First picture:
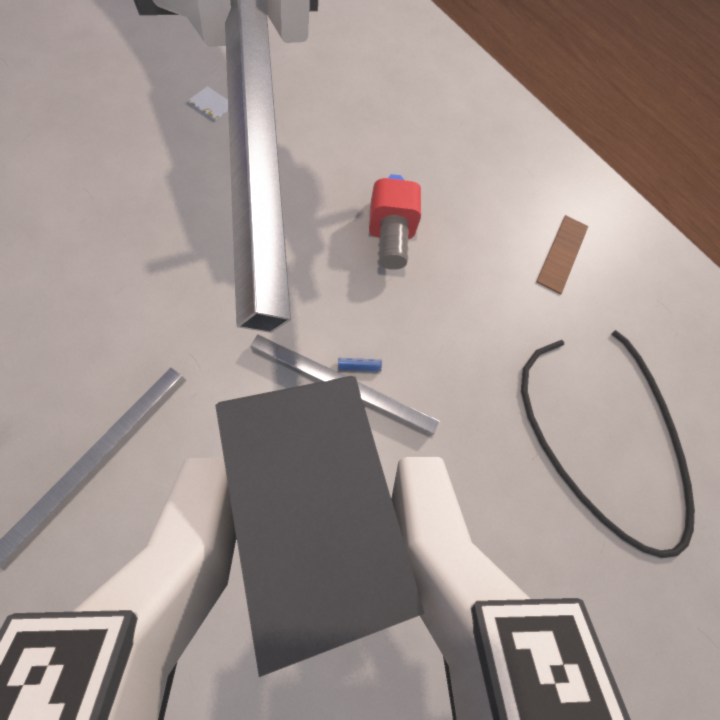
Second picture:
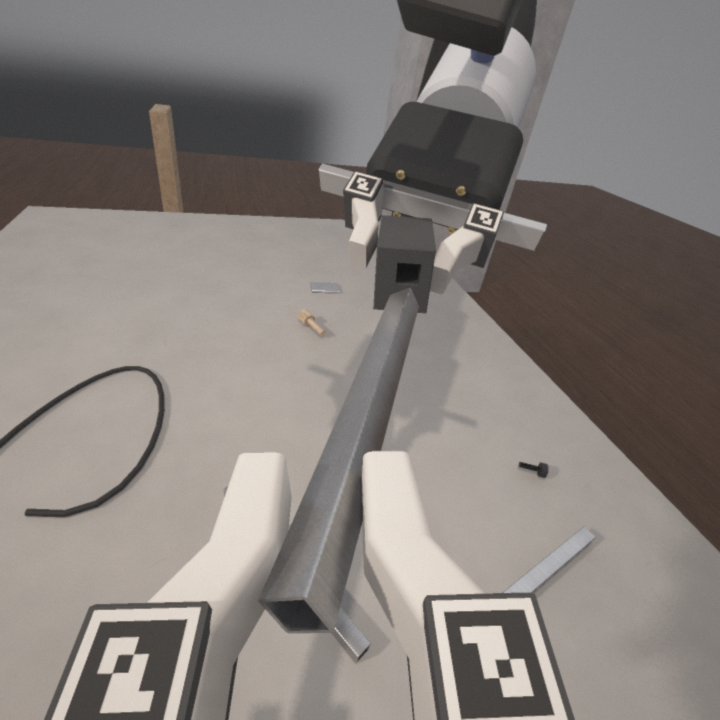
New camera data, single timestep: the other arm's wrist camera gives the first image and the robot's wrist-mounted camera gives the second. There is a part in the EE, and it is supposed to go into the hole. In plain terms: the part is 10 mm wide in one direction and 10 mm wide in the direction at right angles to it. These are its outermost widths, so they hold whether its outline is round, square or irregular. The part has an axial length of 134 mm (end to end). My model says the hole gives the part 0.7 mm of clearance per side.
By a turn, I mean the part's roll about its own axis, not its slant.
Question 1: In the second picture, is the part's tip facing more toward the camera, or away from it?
Away

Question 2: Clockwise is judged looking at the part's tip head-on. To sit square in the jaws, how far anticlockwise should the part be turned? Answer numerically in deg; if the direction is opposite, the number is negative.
28

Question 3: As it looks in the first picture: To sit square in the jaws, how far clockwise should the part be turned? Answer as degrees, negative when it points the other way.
-28
